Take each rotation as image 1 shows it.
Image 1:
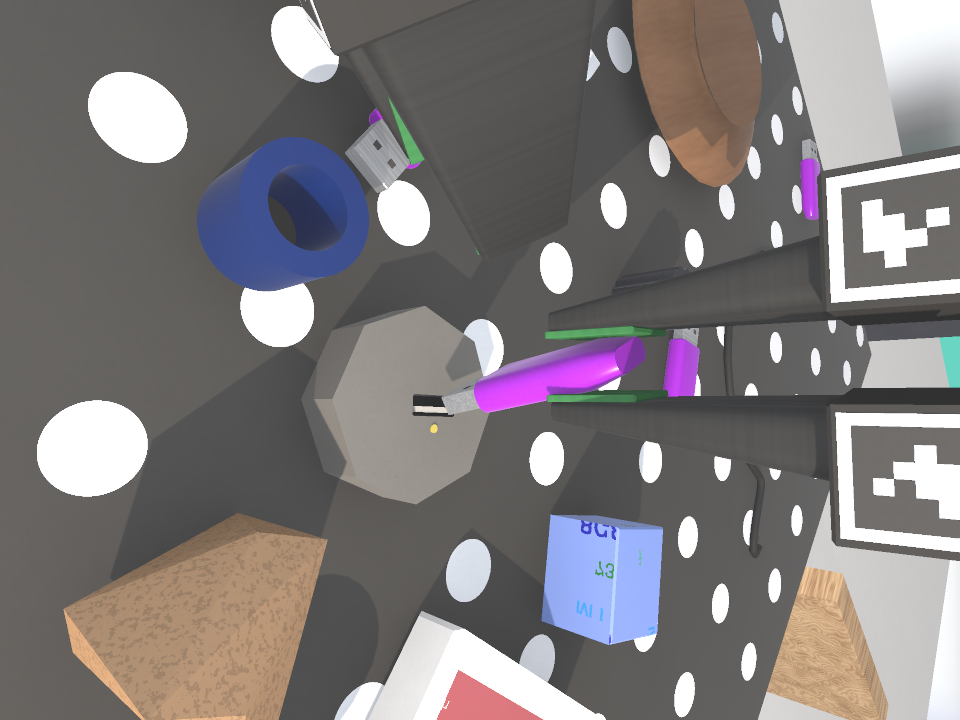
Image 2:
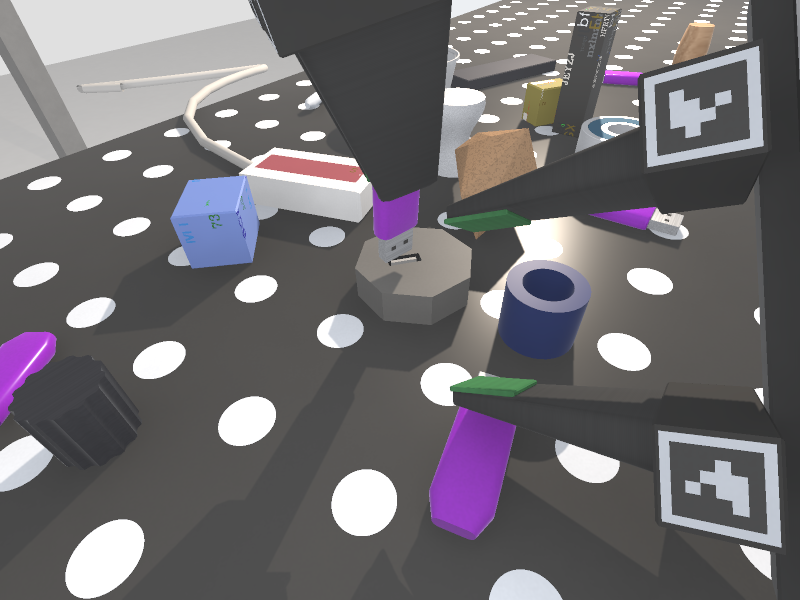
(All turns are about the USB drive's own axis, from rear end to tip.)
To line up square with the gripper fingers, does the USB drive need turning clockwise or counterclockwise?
Clockwise
